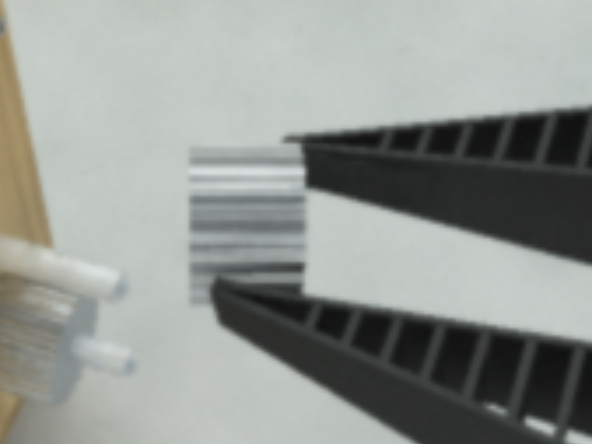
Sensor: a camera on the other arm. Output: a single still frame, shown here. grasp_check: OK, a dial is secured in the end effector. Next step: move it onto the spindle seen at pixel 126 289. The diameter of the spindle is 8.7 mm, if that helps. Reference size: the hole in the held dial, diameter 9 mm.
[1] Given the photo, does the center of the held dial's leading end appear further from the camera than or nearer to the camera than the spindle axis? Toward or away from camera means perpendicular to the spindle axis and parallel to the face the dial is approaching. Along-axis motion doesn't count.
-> Nearer

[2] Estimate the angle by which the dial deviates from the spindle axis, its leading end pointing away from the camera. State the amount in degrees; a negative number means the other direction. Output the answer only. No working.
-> -11

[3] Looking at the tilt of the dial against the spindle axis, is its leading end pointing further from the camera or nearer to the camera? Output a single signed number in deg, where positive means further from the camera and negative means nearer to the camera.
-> -11

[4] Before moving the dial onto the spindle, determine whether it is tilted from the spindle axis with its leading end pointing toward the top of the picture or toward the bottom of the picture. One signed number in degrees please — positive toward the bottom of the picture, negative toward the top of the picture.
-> 16

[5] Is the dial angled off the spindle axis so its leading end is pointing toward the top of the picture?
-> No

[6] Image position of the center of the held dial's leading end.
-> x=189, y=225

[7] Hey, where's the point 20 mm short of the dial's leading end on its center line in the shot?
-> x=282, y=225

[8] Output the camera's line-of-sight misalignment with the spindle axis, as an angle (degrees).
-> 76°

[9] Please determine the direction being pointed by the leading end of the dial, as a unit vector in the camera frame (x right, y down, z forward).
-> [-1.00, 0.00, 0.00]

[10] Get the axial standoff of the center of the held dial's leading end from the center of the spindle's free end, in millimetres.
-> 16.6 mm

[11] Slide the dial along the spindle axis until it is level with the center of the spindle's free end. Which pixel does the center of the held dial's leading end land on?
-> x=118, y=205

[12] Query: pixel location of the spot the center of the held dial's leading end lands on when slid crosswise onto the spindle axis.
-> x=190, y=308

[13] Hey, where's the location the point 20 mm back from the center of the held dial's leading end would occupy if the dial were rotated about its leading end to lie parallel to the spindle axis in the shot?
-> x=278, y=250
